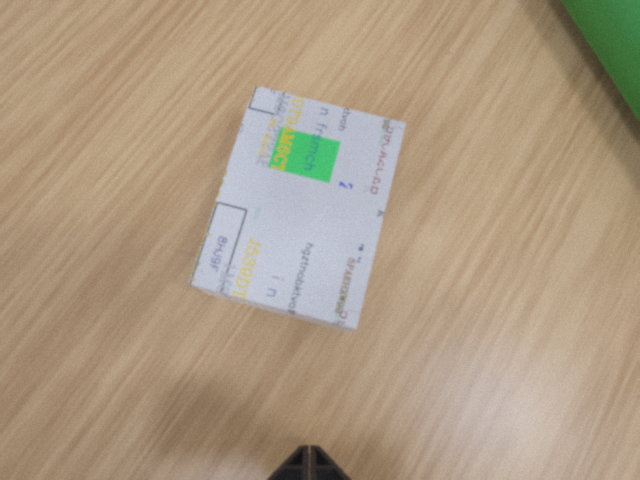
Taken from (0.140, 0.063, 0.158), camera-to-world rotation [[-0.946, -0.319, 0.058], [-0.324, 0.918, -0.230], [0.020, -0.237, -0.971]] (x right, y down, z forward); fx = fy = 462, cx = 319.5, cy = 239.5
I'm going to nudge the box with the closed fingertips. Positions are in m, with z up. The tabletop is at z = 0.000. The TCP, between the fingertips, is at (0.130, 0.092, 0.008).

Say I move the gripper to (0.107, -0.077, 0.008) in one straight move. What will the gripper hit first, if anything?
The box
